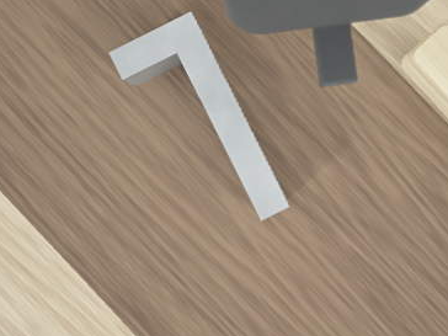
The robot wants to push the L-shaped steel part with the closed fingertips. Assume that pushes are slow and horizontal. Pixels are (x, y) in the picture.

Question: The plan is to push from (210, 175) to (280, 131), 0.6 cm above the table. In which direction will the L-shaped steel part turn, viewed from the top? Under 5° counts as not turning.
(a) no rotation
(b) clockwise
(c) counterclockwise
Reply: c
